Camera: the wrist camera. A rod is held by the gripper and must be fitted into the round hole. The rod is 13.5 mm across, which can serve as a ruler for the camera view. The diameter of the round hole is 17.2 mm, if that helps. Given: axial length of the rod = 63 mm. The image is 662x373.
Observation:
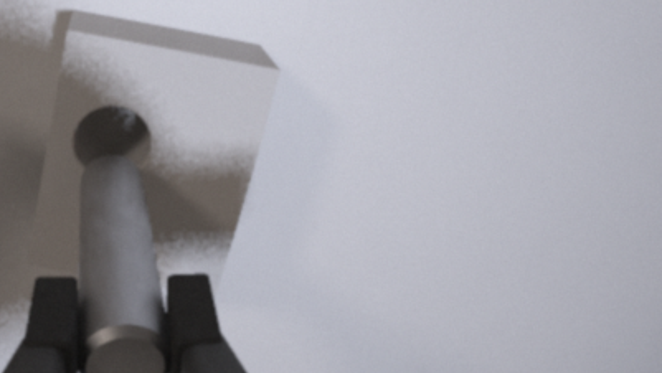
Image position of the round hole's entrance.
(112,143)
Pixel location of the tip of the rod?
(111,181)
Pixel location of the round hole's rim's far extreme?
(112,178)
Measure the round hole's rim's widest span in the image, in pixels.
78 px
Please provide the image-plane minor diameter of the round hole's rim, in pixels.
71 px
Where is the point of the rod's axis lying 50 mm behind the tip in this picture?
(121,314)
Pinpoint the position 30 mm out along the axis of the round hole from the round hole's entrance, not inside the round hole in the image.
(112,204)
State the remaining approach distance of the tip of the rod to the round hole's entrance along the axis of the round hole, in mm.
5 mm
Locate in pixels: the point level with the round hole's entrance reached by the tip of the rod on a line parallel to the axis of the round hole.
(111,171)
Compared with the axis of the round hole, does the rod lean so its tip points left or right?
Left
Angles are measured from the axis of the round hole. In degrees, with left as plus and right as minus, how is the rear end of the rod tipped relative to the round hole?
-2.0°
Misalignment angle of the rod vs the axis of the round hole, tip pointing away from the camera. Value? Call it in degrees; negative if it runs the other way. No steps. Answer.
+0.5
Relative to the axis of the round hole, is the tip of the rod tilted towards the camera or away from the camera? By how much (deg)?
Away, 0.5°
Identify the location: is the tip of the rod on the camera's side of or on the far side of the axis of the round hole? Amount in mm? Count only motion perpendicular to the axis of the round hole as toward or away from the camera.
Far side, 7 mm
